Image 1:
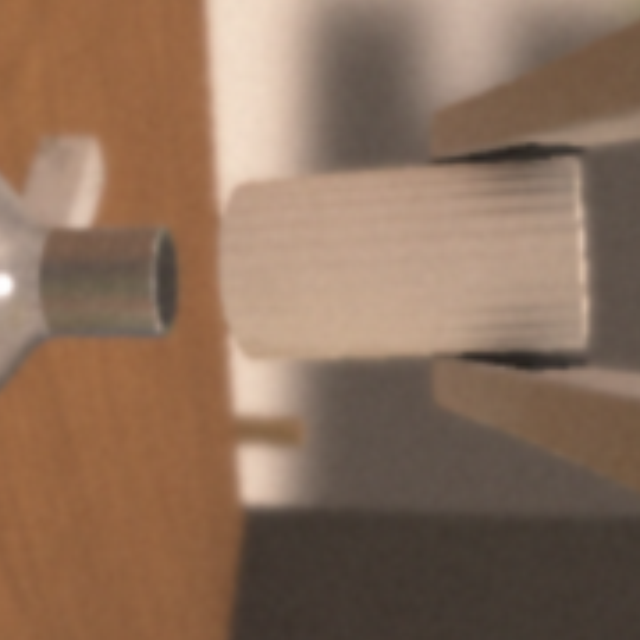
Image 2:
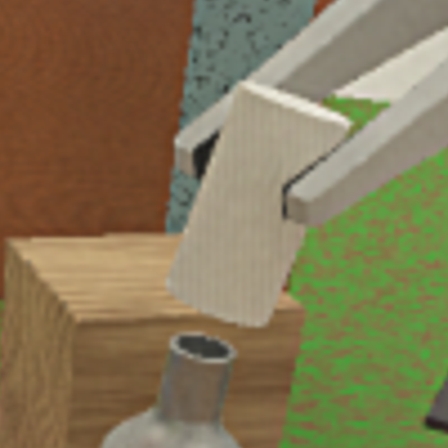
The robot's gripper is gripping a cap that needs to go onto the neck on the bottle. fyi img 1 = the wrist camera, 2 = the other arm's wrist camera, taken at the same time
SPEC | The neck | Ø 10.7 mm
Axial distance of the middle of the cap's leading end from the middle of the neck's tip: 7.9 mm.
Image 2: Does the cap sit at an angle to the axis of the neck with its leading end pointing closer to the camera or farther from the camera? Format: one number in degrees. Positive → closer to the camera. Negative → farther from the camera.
5.6
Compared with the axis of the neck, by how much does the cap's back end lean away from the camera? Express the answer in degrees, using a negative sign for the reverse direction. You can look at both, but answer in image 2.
5.6
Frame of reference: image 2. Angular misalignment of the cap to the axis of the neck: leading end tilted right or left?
Left
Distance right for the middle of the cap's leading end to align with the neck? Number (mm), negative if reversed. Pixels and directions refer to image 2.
0
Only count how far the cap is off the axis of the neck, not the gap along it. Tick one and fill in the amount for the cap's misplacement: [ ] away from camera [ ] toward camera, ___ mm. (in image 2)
Toward camera, 1 mm
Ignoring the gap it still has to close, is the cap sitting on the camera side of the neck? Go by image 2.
Yes
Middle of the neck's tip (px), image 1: (167, 281)
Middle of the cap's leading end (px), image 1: (249, 271)
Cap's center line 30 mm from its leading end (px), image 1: (573, 252)
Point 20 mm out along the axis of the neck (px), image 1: (378, 280)
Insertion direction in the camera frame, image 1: [-1.00, 0.01, 0.06]
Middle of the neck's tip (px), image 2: (203, 346)
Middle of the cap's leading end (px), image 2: (216, 302)
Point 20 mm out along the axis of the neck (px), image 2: (232, 223)
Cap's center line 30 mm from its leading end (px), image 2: (293, 108)
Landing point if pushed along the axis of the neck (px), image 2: (205, 349)
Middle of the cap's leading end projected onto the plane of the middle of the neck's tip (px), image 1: (168, 271)
